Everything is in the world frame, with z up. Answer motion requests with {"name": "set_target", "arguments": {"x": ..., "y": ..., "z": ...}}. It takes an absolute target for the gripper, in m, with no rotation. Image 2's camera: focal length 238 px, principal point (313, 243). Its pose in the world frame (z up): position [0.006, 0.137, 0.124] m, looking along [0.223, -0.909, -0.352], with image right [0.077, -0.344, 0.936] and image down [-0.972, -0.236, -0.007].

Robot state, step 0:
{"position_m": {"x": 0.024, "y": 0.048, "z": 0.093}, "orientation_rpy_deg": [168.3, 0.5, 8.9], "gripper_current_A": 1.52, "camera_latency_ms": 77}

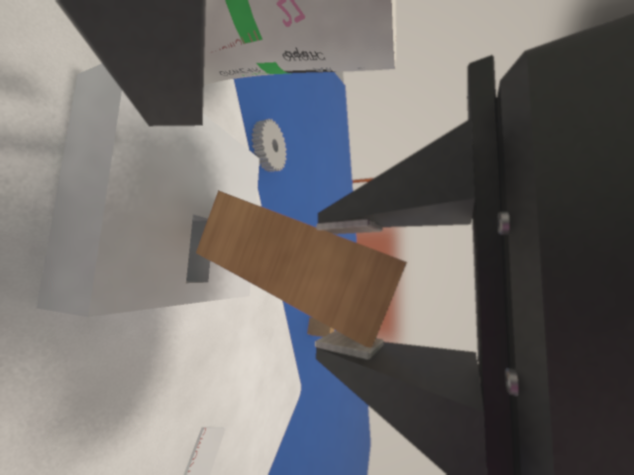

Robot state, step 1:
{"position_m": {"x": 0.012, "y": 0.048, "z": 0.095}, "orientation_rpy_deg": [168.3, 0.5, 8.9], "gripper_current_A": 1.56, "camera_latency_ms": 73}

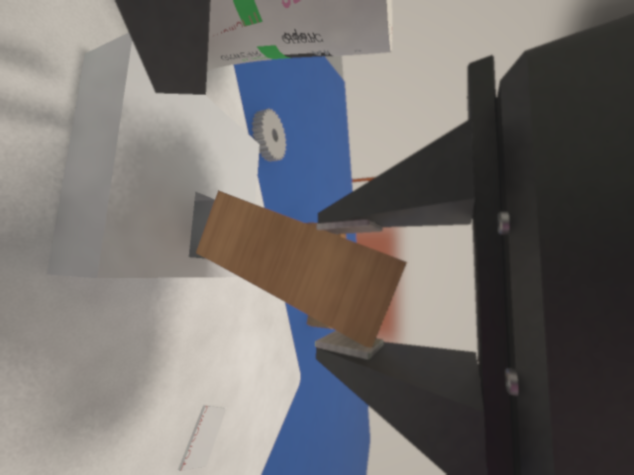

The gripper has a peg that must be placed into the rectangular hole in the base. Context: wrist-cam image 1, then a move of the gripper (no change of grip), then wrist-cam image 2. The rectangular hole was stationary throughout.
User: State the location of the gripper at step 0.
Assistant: {"x": 0.024, "y": 0.048, "z": 0.093}

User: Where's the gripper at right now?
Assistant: {"x": 0.012, "y": 0.048, "z": 0.095}

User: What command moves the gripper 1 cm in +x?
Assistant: {"name": "set_target", "arguments": {"x": 0.022, "y": 0.048, "z": 0.095}}
